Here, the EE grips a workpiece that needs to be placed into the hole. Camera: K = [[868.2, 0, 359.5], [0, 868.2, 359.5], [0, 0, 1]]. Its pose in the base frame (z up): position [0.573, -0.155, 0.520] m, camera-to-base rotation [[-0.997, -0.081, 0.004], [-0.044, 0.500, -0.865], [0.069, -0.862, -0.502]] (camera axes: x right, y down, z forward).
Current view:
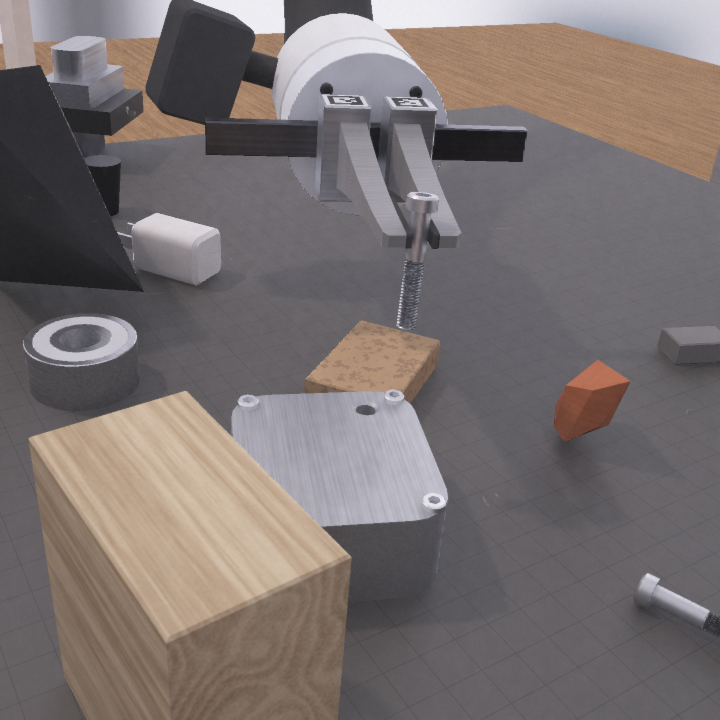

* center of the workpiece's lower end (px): [405, 326]
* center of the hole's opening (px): [365, 407]
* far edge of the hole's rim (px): [366, 402]
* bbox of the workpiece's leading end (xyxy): [396, 323, 415, 330]
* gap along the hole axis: 28 mm
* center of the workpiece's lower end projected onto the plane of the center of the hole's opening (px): [397, 404]
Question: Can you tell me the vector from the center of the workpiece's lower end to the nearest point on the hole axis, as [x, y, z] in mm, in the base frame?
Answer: [10.0, 3.2, 0.0]
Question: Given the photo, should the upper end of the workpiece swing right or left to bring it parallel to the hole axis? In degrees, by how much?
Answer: left, 1°
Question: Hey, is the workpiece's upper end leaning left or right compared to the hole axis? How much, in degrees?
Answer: right, 1°
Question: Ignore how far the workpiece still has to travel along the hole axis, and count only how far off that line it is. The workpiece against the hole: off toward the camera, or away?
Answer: away
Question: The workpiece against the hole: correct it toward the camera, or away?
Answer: toward the camera
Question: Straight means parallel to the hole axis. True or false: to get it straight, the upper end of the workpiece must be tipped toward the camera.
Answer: True
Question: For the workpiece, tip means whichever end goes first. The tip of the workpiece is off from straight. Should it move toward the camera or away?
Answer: away
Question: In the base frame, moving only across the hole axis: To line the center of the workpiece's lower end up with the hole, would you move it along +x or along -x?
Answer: +x
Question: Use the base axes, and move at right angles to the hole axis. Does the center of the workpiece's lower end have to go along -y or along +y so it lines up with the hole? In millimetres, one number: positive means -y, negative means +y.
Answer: -3
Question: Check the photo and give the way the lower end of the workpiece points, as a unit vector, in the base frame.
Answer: [0.03, 0.14, -0.99]
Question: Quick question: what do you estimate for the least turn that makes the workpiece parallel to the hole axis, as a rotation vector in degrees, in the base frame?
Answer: [-8, 2, 0]
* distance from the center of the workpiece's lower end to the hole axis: 11 mm
